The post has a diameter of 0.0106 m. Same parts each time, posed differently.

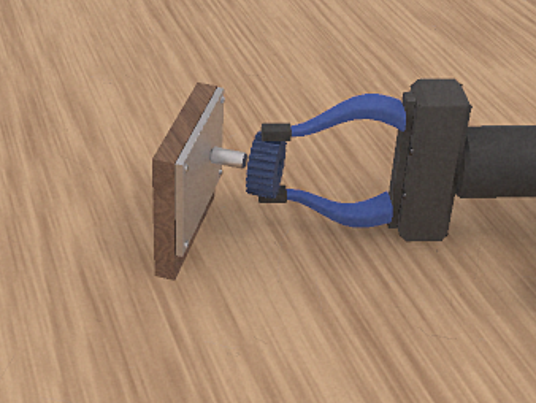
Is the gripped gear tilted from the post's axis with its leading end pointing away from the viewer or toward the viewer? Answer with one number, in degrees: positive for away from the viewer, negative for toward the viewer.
-0.1
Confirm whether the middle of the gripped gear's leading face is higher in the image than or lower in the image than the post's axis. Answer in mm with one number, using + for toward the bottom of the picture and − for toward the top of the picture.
0
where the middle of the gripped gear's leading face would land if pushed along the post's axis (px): (247, 161)
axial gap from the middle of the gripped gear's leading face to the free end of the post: 4 mm

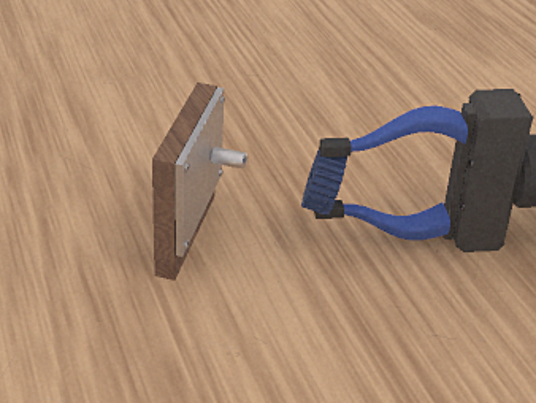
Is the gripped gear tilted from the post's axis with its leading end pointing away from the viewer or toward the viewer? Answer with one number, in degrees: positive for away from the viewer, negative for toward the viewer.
-11.9
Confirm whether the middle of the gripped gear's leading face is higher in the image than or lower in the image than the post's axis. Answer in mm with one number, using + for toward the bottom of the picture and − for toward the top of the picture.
+1
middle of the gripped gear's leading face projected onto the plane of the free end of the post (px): (246, 163)
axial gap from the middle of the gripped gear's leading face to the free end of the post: 41 mm

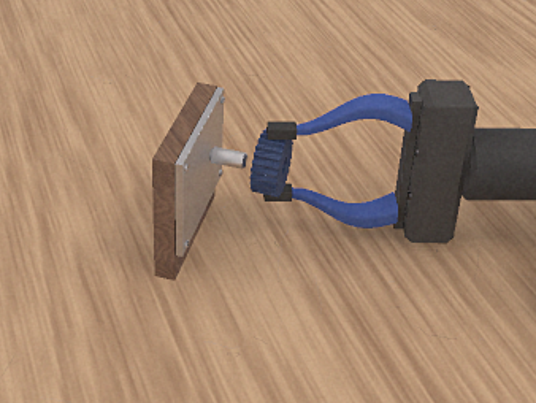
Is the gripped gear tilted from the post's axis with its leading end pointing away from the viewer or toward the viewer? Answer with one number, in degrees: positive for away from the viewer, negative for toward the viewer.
+1.7
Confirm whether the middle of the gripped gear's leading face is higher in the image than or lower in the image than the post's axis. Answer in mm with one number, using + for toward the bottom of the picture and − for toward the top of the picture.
-2
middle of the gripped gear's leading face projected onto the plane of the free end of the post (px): (248, 158)
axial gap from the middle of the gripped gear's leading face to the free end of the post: 7 mm

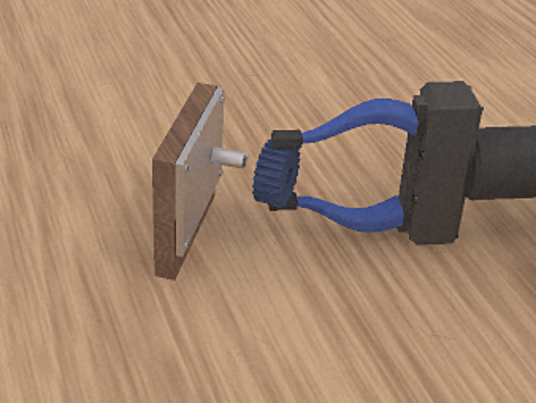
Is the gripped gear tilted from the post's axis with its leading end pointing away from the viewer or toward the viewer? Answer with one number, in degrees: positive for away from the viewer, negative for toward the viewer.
+7.1
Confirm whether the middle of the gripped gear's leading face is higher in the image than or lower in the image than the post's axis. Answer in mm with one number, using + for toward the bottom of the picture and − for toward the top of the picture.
+3
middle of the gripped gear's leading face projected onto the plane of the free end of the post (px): (245, 166)
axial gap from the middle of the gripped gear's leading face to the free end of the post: 12 mm

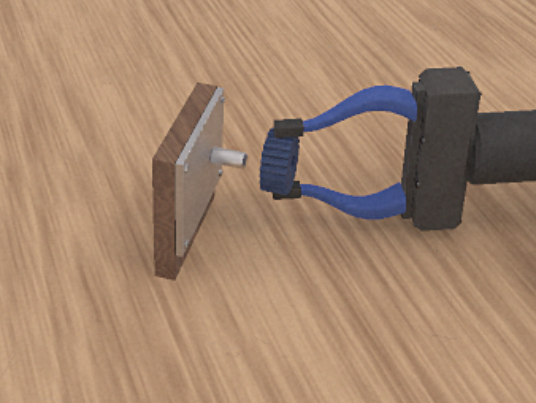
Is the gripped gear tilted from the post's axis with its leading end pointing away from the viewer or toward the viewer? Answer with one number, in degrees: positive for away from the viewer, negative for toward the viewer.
+1.1
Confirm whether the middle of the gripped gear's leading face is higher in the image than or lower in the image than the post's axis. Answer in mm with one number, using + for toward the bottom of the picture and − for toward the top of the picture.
-4
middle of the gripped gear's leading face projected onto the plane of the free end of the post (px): (249, 155)
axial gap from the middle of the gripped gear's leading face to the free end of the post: 11 mm

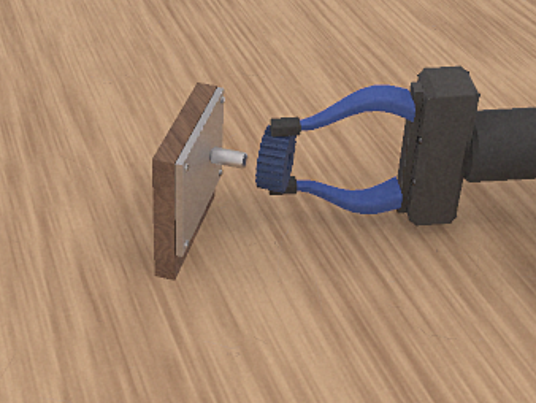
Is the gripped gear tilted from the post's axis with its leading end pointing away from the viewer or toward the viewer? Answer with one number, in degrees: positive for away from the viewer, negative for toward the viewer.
0.0
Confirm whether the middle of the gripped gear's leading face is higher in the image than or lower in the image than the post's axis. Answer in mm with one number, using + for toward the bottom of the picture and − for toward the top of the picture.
-5
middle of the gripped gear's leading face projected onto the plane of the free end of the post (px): (249, 153)
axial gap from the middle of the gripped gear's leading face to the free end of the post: 9 mm

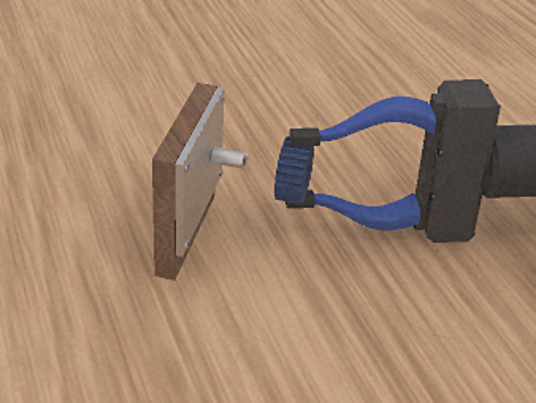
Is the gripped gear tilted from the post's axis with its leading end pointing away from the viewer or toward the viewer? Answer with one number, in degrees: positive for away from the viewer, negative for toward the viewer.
0.0
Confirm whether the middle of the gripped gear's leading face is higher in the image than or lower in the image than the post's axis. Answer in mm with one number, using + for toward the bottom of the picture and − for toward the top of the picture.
0
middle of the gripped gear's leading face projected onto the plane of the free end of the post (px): (247, 161)
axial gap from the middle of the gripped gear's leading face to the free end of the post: 22 mm

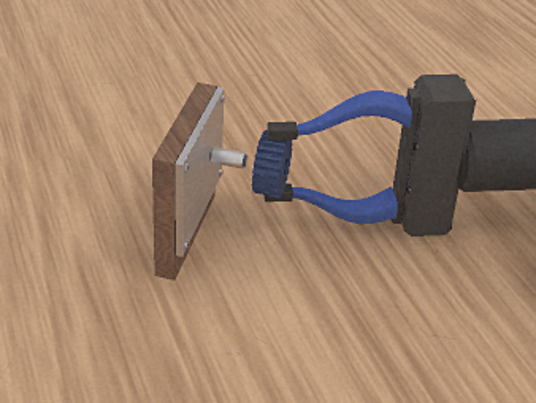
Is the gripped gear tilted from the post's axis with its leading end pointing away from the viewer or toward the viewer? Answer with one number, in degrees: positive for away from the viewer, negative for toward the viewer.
+0.2
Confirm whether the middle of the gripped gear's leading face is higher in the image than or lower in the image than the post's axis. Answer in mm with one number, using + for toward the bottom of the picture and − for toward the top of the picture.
-1
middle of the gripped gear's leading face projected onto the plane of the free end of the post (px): (248, 159)
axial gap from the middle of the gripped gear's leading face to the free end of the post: 8 mm
